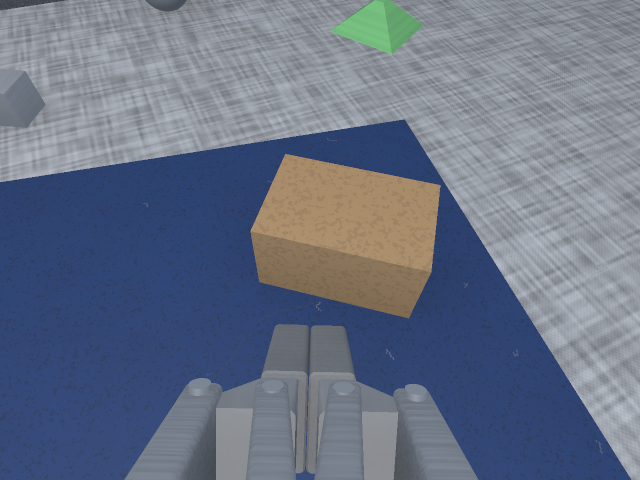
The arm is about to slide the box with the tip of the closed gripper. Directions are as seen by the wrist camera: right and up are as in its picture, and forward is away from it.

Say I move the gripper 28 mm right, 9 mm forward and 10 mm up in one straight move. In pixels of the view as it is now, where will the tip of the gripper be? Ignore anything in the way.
(393, 326)

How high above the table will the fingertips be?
29 mm

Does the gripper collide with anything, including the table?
No.

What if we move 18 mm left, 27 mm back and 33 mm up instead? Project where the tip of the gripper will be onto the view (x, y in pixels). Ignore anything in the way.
(233, 265)

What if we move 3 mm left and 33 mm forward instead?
(303, 339)

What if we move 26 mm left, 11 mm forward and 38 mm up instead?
(232, 245)

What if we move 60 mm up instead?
(309, 174)
